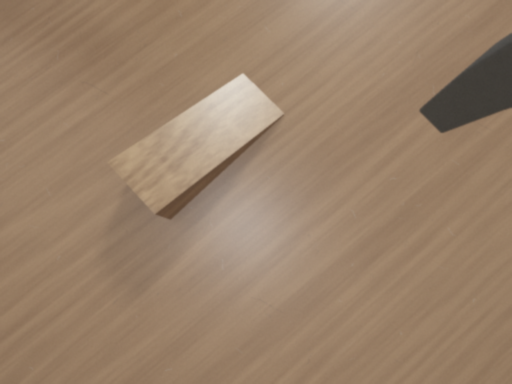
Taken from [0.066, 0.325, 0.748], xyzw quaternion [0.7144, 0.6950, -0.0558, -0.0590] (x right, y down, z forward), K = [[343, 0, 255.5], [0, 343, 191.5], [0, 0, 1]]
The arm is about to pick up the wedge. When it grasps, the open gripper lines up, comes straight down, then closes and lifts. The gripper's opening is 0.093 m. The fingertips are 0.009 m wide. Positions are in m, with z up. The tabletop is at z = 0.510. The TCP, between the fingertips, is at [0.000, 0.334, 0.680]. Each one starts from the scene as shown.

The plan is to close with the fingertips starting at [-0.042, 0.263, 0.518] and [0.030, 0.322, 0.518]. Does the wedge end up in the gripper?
Yes

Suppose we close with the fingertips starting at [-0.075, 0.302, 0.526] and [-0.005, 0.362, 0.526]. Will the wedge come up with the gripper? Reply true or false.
false

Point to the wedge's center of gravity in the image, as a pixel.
[188, 154]

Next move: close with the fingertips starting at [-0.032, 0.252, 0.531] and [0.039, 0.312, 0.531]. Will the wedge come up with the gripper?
Yes.

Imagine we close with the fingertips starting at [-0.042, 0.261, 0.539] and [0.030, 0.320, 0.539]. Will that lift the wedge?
No
